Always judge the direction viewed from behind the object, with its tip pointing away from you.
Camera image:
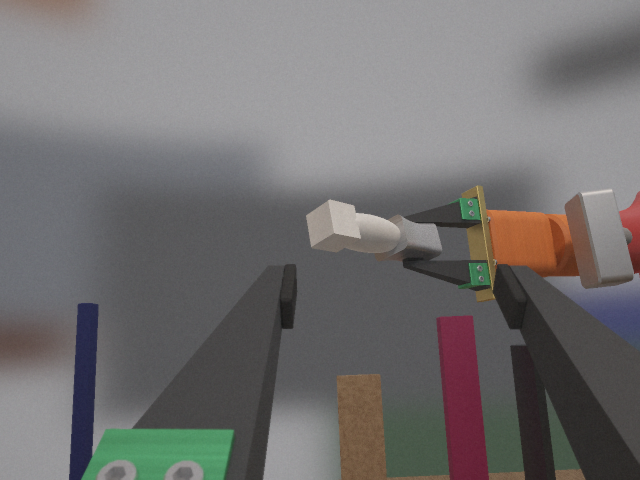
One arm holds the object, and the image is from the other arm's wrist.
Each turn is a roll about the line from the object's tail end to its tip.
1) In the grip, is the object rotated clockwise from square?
yes
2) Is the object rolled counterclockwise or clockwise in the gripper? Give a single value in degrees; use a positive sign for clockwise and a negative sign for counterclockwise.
10
